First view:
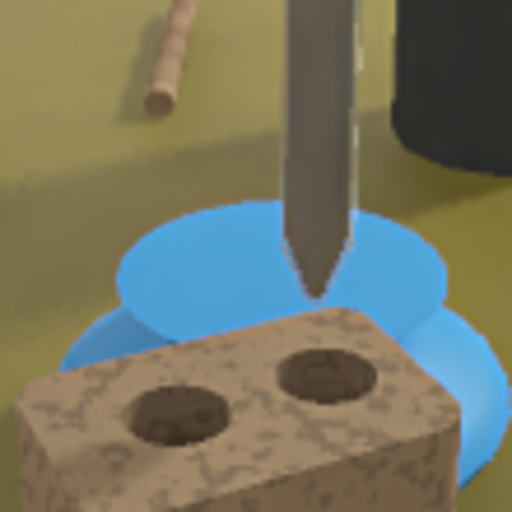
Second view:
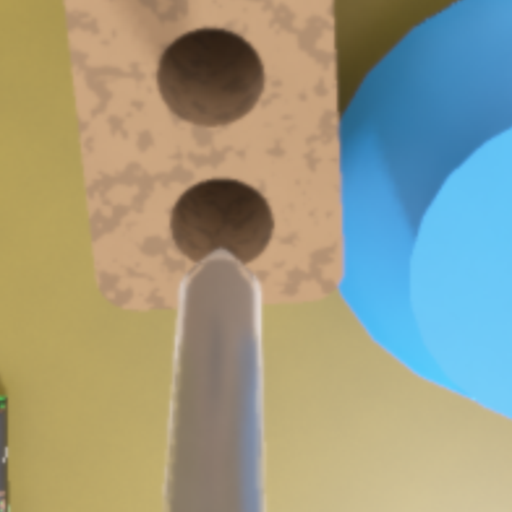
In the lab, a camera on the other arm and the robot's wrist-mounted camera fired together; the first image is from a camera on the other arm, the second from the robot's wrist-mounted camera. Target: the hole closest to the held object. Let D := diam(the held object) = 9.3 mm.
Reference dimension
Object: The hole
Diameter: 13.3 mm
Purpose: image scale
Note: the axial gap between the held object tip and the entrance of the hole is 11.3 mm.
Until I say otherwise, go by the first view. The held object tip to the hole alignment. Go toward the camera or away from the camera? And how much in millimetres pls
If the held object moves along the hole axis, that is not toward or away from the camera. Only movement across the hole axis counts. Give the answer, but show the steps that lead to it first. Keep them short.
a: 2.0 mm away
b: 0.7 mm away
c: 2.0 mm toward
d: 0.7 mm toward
The first view: tip at (315, 299), hole at (325, 375)
The second view: tip at (220, 257), hole at (221, 224)
Let g be the gap along the axis, d the offset away from the first view's camera, and s the offset to the right in the first view
s ≈ -1.6 mm
In the first view it looks 9.2 mm out along the axis: 0.85 g + 0.53 d = 9.2
In the second view it looks 0.0 mm across the axis (right is positive): 0.92 d - 0.39 s = 0.0
Solving: g = 11.2 mm, d = -0.7 mm
Answer: b
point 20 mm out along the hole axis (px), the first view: (329, 234)
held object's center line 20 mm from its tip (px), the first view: (318, 152)
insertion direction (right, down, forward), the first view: [-0.02, 0.93, 0.37]
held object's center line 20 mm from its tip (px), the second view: (218, 352)
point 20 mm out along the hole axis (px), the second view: (219, 308)
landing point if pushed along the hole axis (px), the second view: (221, 212)
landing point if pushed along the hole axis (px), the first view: (313, 378)

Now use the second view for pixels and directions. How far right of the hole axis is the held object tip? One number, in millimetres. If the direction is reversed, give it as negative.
0.0
